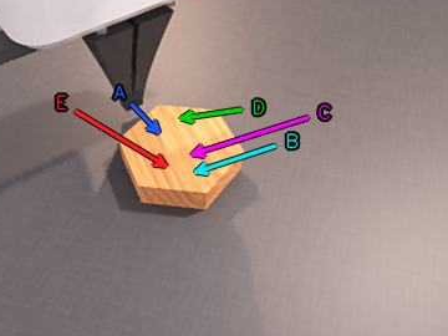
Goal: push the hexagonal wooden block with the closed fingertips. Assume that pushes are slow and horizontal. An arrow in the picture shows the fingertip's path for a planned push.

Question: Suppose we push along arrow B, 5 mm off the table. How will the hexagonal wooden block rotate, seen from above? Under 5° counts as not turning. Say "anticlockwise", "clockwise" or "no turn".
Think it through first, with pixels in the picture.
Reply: The push goes from (274, 146) to (196, 171).
In the picture, it goes mostly left.
The center of mass is at (180, 154).
The push's line passes below the center of mass.
Pushing left, below the center of mass, turns it clockwise.
Answer: clockwise
